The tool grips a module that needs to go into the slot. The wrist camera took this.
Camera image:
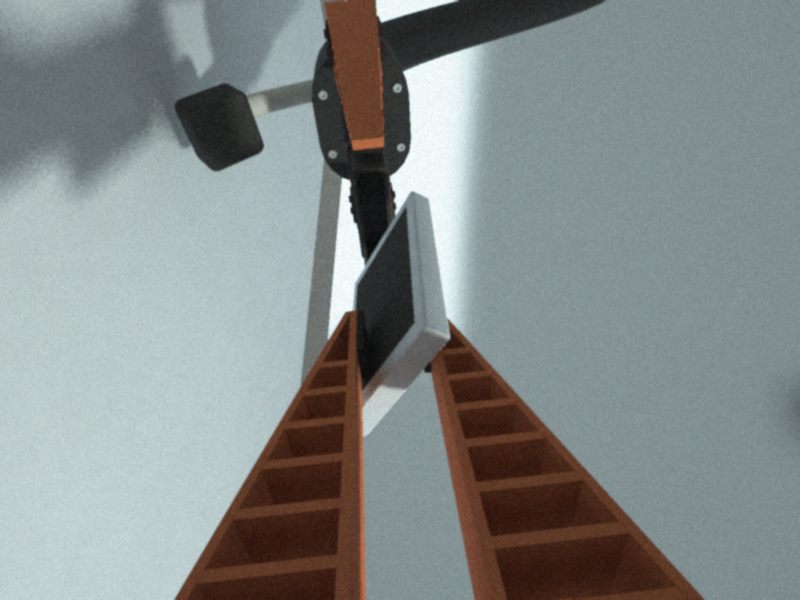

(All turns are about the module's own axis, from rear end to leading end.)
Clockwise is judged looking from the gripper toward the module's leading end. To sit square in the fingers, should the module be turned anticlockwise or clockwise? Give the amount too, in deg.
32° anticlockwise
